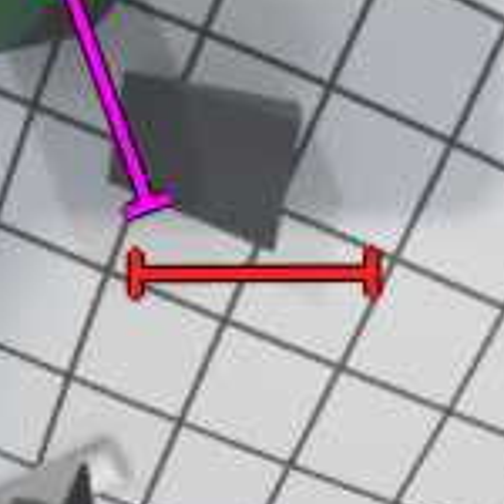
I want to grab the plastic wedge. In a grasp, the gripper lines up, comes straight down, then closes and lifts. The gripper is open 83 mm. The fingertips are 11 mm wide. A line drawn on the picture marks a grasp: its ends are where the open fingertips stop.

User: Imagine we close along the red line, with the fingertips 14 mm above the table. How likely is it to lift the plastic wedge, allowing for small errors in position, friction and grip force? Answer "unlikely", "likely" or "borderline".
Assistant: unlikely
